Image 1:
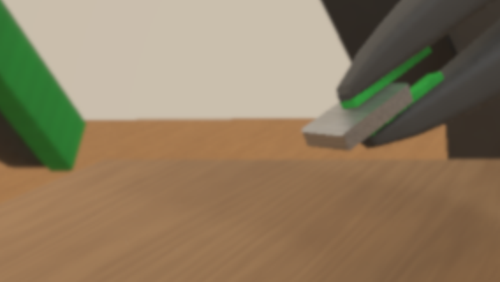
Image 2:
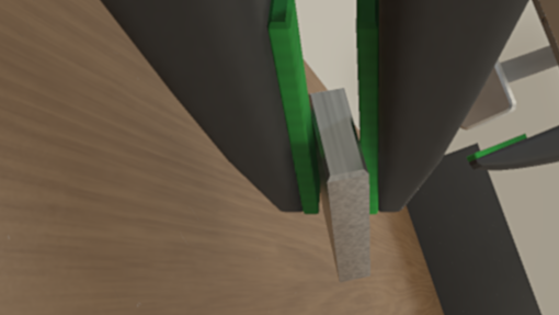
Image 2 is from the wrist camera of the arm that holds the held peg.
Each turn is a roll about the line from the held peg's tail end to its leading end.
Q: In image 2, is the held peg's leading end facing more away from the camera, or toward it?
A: Away

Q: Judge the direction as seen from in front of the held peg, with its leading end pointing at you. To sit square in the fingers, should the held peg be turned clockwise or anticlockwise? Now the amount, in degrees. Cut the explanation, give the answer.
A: Anticlockwise, 13°

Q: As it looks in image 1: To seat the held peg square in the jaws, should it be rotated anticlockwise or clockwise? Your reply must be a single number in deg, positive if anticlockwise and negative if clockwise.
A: 13
